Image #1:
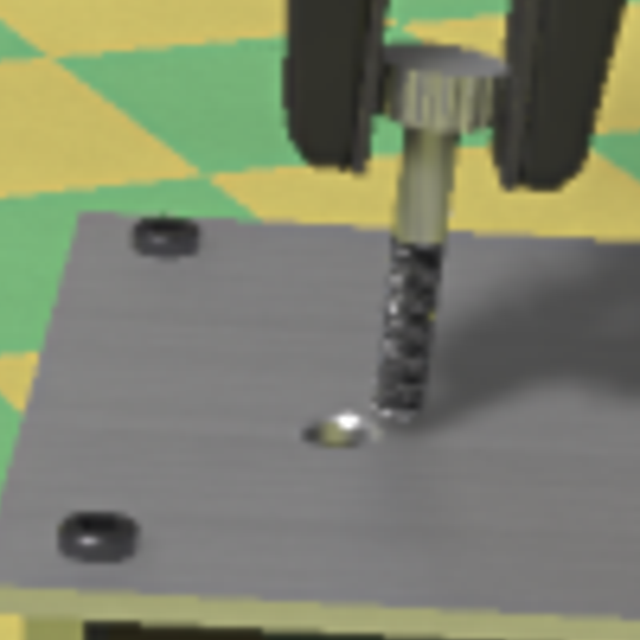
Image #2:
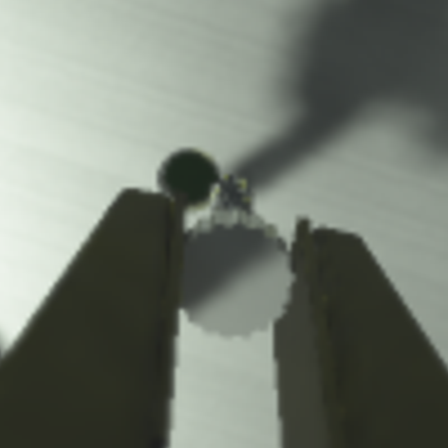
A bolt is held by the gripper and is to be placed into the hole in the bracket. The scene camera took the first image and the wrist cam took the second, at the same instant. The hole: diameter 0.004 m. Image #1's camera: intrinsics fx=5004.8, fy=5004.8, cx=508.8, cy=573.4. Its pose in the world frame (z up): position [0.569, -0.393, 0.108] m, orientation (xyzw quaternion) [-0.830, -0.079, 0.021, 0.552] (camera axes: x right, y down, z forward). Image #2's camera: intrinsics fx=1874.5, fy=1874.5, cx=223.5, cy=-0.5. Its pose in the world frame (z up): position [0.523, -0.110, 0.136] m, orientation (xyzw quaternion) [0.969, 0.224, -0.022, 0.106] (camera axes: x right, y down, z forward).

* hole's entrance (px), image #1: [337, 431]
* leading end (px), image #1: [396, 409]
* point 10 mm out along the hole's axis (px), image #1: [345, 253]
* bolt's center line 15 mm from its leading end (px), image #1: [431, 136]
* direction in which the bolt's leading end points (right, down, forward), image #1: [-0.13, 0.93, 0.33]
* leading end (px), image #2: [231, 194]
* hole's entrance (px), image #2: [190, 179]
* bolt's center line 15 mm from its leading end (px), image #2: [232, 259]
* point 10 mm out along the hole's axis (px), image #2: [173, 224]
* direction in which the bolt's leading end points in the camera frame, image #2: [0.00, -0.16, 0.99]
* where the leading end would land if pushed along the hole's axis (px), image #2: [233, 188]
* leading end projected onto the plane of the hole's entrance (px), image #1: [395, 432]
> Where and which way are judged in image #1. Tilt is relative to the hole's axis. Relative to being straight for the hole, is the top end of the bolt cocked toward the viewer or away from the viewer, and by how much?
Away from the viewer, 3°
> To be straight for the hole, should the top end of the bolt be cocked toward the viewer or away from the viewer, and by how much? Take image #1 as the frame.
Toward the viewer, 3°
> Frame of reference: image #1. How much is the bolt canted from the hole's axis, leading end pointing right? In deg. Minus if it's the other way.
-4
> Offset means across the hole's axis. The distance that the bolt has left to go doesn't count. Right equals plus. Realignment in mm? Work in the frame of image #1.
-3.1 mm
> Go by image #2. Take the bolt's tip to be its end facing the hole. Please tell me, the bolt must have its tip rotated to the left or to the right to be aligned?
To the right.
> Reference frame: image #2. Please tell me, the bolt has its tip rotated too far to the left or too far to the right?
Too far to the left.
